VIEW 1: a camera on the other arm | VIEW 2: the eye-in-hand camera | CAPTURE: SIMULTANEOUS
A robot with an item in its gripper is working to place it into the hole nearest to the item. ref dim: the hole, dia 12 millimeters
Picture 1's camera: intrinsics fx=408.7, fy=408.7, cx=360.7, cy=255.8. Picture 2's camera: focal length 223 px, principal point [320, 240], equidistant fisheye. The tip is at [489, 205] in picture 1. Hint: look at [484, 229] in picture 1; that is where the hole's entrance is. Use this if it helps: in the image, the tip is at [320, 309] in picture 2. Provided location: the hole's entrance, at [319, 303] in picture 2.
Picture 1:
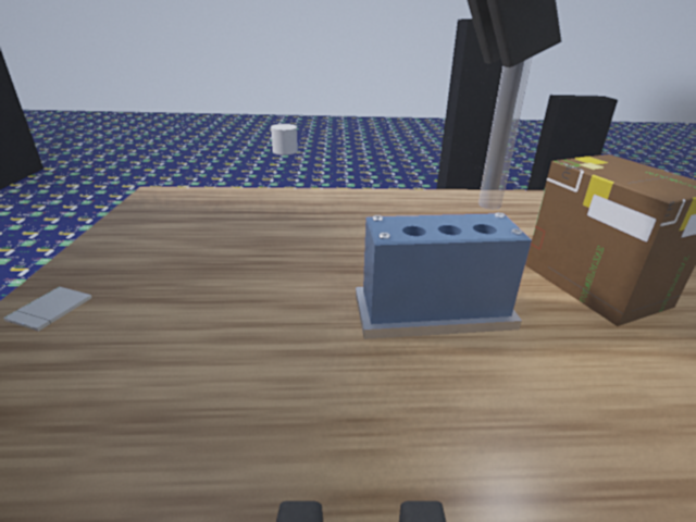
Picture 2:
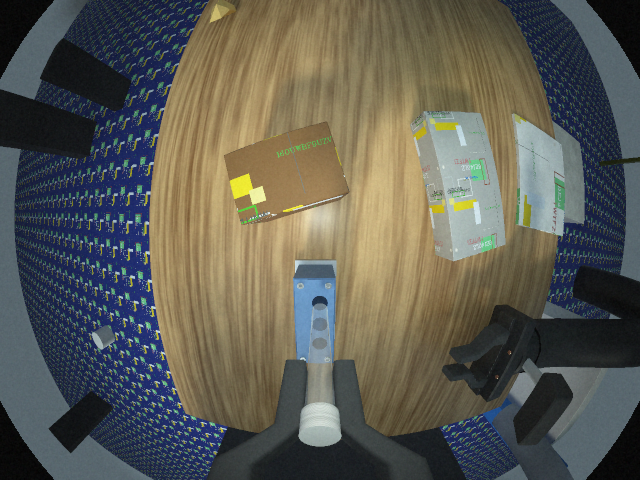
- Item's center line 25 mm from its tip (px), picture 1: [499, 155]
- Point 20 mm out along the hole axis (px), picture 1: [492, 191]
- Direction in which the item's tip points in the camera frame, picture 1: [-0.03, 0.87, 0.49]
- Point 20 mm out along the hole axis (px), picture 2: [319, 314]
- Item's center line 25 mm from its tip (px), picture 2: [320, 326]
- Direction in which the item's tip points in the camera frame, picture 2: [0.00, -0.11, 0.99]
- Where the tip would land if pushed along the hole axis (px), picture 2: [320, 302]
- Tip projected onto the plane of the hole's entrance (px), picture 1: [485, 229]

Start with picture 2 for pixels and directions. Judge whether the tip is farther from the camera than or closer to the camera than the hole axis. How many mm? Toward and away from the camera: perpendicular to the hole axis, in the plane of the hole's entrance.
0.1 mm closer
